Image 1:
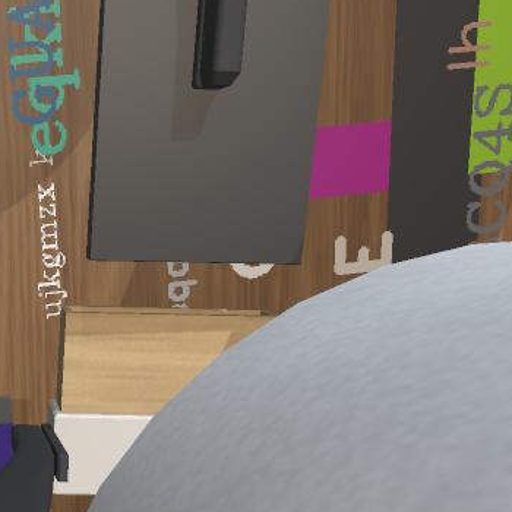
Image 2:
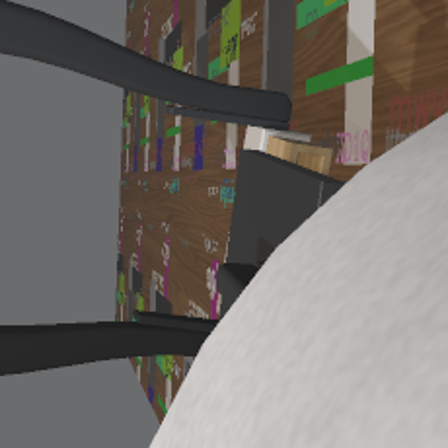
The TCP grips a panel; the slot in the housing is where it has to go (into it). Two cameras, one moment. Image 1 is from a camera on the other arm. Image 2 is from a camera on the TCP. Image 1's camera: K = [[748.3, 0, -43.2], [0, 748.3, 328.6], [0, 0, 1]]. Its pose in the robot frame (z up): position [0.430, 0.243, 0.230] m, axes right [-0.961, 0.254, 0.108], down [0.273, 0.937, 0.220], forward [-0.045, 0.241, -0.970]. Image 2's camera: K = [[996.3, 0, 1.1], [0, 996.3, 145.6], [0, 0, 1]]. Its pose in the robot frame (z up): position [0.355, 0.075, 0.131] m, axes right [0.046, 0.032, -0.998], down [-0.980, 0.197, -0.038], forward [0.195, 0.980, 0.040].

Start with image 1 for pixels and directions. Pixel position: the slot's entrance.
(168, 310)
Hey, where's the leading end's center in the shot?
(192, 261)
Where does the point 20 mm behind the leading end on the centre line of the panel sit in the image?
(201, 155)
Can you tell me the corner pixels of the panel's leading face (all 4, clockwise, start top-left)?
(85, 258), (291, 262), (301, 264), (90, 260)
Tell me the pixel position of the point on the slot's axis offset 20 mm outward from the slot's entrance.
(176, 217)
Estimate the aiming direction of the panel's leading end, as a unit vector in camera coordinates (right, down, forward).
[-0.02, 0.98, 0.19]
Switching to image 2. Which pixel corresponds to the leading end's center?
(236, 249)
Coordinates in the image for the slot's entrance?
(294, 251)
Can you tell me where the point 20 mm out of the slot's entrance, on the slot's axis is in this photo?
(320, 270)
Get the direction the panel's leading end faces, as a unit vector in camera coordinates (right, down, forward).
[0.01, -0.09, 1.00]
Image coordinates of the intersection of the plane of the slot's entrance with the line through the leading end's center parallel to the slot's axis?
(225, 238)
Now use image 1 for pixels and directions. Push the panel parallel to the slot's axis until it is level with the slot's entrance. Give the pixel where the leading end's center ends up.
(187, 325)
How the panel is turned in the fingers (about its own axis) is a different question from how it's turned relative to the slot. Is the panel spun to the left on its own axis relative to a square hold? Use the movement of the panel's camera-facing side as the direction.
Yes
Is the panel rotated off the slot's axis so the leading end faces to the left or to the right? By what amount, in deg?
0°
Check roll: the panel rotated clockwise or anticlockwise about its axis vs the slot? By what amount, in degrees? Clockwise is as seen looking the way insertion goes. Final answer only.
Anticlockwise, 2°
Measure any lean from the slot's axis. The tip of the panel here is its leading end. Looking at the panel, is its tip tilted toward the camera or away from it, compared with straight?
toward
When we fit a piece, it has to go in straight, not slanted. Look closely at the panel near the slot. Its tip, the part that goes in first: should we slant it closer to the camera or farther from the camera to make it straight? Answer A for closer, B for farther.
B
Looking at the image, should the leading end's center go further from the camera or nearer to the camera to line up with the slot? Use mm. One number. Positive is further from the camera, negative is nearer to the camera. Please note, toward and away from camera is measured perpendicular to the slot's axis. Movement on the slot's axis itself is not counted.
14.3
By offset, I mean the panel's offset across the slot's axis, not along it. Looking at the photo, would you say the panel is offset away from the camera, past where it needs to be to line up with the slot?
No
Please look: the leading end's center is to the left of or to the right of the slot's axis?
Right
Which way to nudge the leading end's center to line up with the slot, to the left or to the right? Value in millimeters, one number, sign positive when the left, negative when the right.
3.9
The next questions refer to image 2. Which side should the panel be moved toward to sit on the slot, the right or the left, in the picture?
right
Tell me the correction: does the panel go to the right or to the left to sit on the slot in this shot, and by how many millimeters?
To the right, 14.6 millimeters
